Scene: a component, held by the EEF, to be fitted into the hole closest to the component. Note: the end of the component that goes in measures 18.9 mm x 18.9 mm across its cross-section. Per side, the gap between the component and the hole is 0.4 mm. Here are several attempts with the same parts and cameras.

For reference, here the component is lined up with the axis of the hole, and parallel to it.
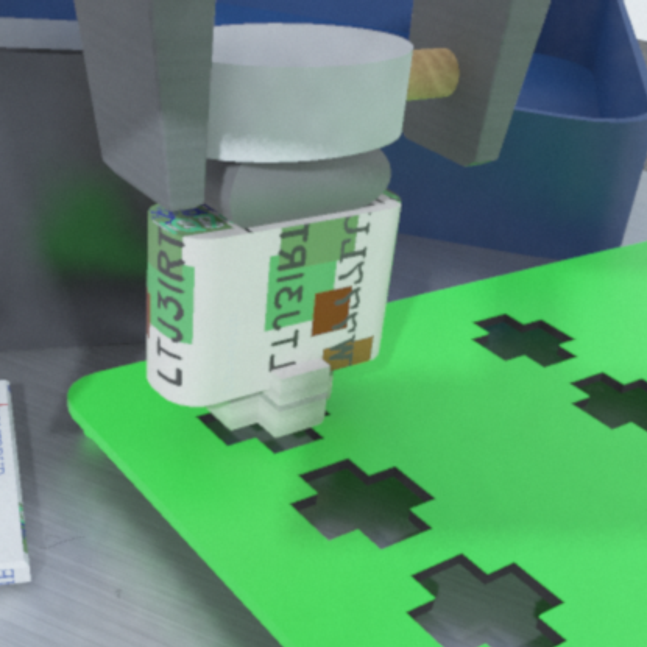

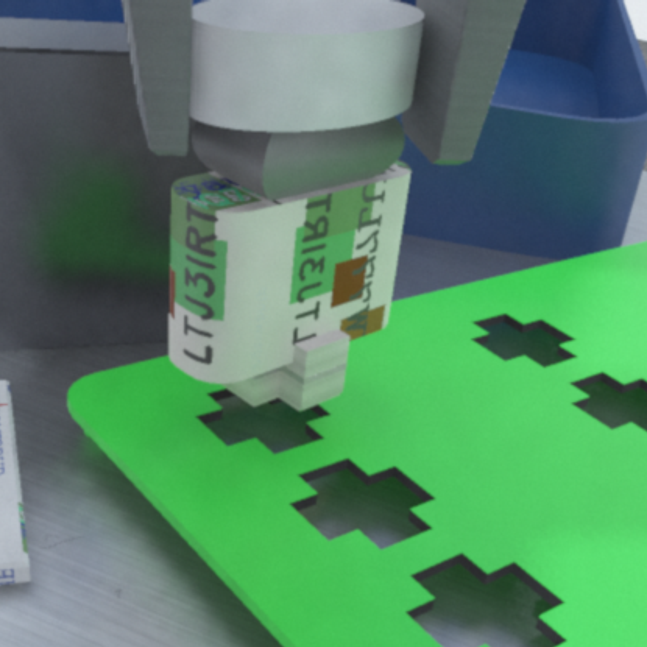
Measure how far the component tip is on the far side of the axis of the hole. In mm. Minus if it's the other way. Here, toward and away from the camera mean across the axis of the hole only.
1.9
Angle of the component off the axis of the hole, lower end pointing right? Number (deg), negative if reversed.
0
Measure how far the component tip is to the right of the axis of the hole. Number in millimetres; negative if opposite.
2.1
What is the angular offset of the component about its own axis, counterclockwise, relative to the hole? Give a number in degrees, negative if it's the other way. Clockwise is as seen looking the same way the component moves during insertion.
7
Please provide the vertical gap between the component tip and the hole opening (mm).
6.0

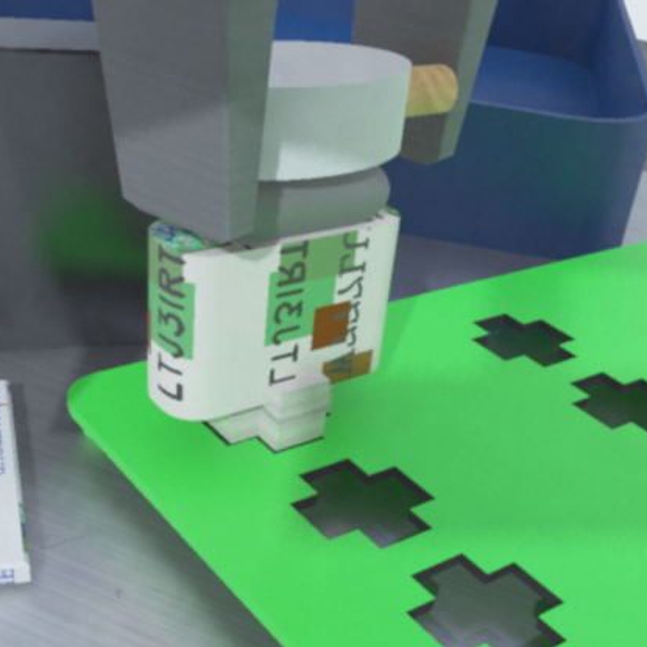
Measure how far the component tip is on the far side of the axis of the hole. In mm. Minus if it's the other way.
-0.3
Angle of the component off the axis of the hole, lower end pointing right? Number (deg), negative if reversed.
0
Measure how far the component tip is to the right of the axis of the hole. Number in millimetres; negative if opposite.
0.2
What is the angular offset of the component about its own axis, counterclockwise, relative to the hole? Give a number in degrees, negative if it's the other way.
0
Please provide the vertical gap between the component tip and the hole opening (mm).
0.2

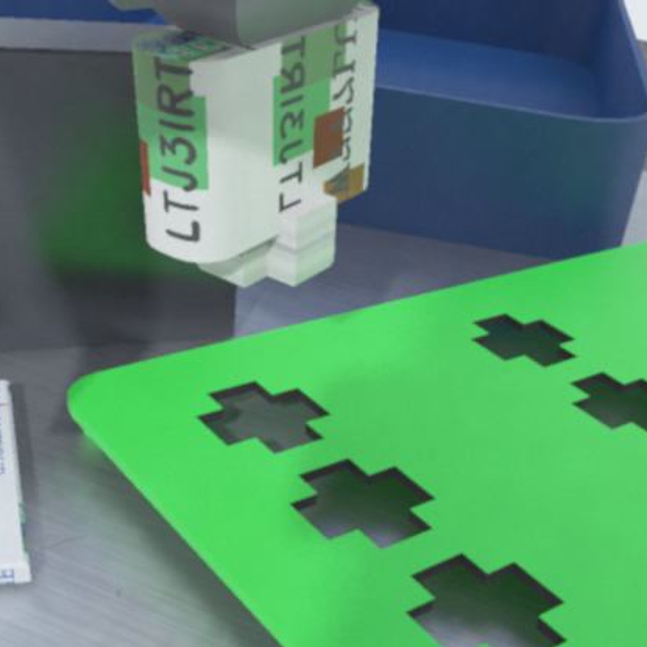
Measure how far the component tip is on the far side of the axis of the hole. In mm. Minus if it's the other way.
2.6
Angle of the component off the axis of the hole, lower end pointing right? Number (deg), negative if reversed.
4
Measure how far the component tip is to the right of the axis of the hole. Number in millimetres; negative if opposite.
-1.9
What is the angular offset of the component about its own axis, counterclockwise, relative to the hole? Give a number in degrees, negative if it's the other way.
16
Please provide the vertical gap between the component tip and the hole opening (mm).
25.7
